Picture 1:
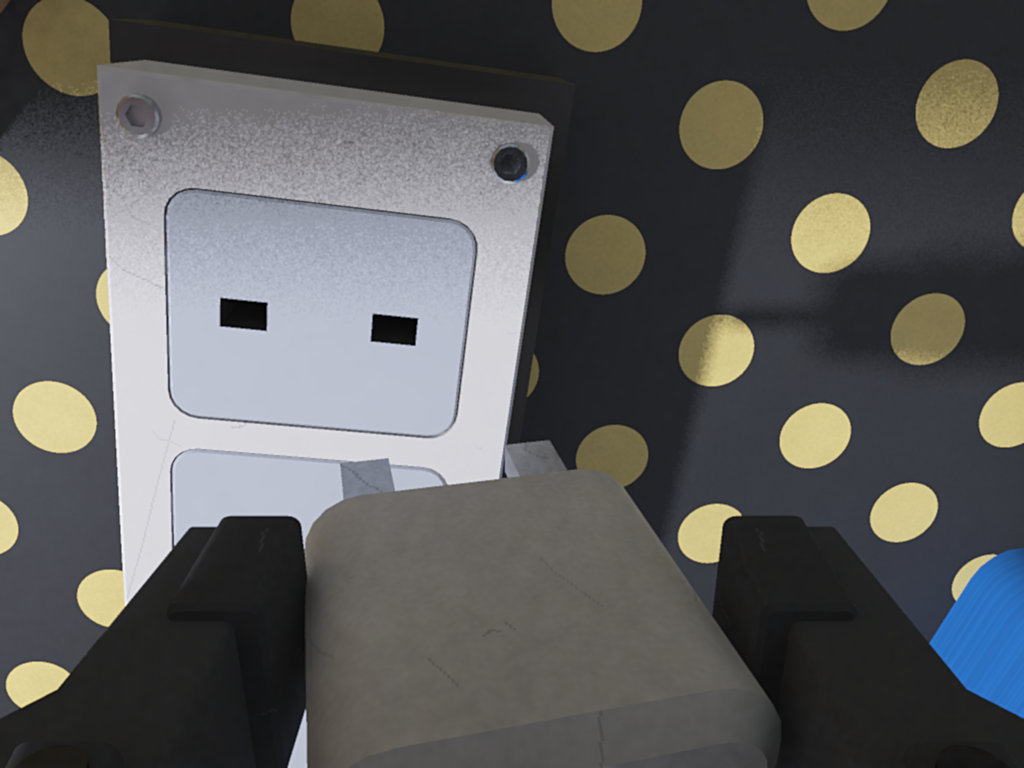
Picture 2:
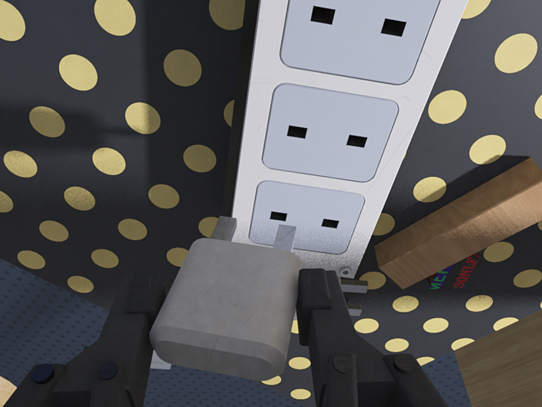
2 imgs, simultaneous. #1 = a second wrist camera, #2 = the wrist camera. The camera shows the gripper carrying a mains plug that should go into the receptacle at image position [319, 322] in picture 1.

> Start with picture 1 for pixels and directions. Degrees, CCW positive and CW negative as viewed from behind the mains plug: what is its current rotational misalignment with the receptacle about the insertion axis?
8°
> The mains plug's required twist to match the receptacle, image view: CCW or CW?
CW
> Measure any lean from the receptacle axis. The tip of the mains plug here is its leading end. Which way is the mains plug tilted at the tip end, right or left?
Left
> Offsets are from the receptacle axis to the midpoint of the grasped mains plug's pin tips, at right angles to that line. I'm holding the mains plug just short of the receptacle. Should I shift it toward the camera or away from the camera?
I should shift it toward the camera.
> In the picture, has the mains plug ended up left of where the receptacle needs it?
No
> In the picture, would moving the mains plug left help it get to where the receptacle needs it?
Yes
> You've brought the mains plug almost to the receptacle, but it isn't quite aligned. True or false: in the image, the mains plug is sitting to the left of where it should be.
False
